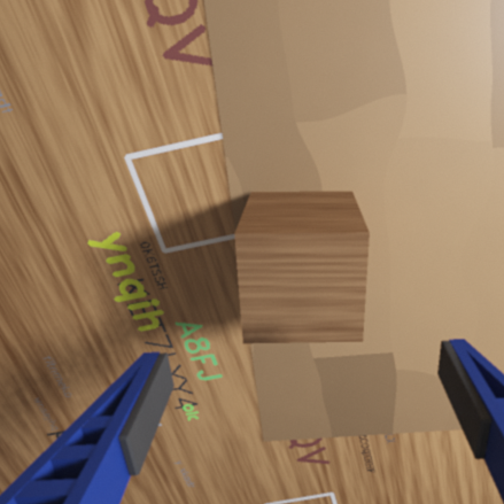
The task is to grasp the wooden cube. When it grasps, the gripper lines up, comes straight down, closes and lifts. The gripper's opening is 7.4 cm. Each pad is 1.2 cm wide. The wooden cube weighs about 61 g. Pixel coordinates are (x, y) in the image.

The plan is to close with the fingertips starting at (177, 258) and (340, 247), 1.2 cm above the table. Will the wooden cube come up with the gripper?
No.
